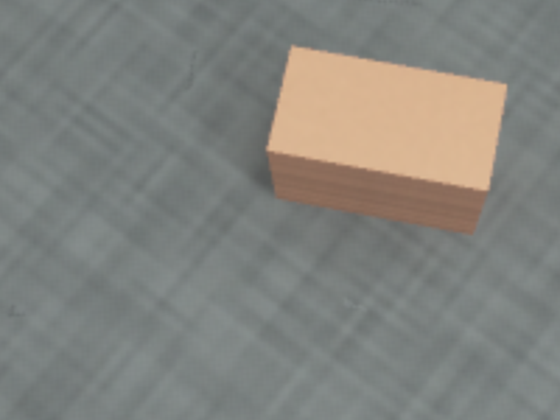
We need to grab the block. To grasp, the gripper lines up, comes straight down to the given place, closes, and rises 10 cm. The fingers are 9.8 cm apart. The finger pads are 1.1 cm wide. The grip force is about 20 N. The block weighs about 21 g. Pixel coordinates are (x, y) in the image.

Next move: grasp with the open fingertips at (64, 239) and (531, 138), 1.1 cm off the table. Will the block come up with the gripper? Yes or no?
Yes
